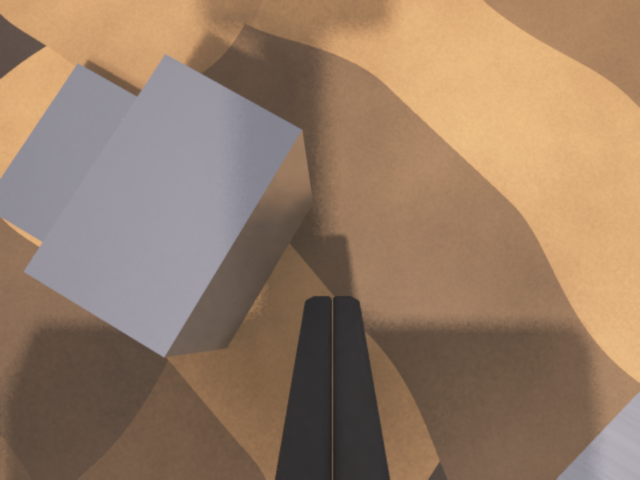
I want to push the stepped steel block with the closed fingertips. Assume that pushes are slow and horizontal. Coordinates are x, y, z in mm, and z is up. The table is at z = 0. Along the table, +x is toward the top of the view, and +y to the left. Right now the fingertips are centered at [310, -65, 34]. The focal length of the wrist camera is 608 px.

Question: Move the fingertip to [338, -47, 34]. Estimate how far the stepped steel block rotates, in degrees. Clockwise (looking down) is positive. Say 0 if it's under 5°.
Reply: -21
